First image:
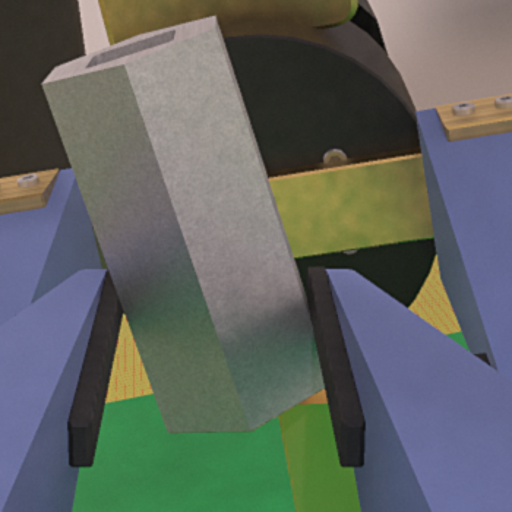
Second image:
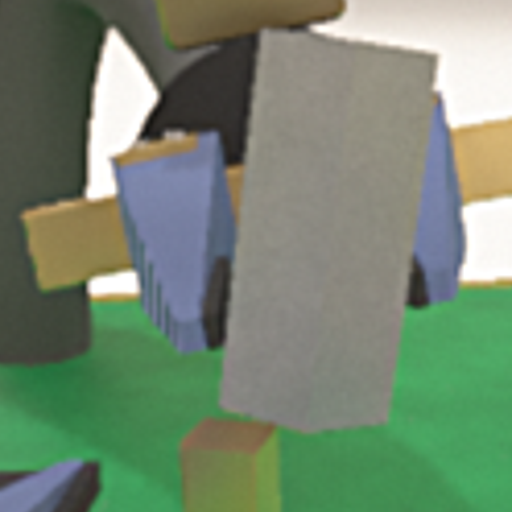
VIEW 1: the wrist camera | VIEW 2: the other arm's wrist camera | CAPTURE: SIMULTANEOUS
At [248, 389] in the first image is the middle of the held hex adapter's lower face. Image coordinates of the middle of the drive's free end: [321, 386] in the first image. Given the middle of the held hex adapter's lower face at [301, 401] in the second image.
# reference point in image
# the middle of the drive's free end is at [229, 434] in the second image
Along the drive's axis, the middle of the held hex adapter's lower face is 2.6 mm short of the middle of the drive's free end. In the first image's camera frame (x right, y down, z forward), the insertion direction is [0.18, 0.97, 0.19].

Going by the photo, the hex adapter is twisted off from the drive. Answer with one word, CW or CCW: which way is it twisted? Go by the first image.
CCW
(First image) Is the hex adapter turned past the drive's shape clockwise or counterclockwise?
counterclockwise
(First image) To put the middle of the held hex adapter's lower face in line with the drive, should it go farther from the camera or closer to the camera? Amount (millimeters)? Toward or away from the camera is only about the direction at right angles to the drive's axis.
3.3 mm farther
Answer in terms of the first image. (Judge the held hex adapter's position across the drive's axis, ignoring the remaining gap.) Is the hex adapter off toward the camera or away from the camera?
toward the camera
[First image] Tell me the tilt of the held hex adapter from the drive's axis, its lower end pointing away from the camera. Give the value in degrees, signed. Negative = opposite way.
+1
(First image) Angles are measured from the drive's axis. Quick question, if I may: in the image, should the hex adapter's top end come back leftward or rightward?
It should come back 8° rightward.
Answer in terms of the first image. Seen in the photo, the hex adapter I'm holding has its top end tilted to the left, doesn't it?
Yes
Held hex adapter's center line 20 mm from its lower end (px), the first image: [195, 233]
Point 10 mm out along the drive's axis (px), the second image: [226, 352]
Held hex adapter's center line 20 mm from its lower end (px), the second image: [322, 236]
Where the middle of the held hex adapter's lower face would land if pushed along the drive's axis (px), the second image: [301, 422]
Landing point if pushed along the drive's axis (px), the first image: [252, 410]
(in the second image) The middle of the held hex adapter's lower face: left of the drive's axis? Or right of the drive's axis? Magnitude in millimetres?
8.5 mm right
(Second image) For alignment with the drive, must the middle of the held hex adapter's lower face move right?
No
